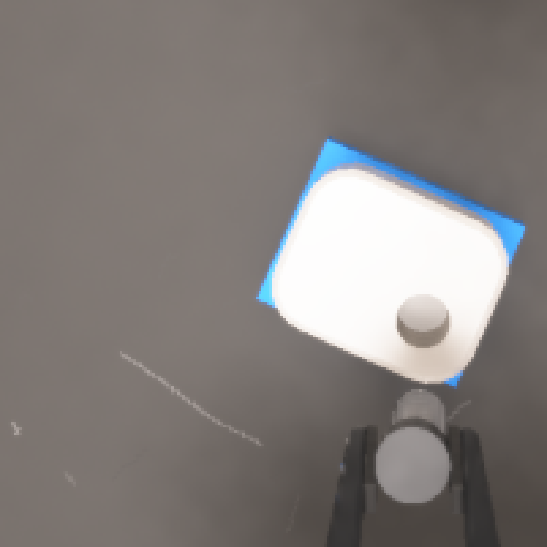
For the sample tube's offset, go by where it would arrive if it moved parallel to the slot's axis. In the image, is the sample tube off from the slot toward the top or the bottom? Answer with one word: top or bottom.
bottom
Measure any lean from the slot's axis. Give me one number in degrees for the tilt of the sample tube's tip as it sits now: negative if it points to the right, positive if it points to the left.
-2°
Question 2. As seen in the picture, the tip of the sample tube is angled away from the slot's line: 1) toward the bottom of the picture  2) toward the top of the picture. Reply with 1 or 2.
1
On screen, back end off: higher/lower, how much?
Higher, 5°
